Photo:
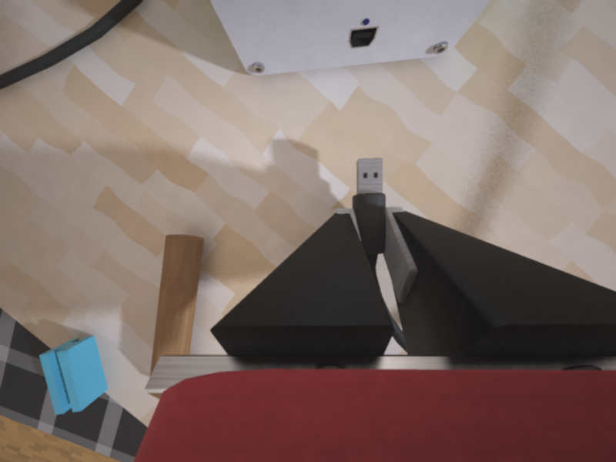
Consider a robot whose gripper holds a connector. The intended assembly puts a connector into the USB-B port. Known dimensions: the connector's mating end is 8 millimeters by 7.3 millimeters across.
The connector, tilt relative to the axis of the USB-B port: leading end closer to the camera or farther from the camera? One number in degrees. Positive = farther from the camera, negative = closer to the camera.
-1
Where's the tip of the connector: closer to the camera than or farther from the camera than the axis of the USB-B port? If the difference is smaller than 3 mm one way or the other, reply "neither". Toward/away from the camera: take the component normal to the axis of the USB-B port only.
neither
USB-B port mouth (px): (362, 38)
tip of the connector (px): (368, 160)
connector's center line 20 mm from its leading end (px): (368, 217)
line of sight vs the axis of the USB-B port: 54°
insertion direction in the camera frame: [-0.07, -1.00, -0.06]
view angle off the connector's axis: 78°
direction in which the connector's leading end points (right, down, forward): [-0.03, -1.00, -0.09]
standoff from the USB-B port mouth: 41.2 mm
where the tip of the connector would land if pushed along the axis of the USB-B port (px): (362, 37)
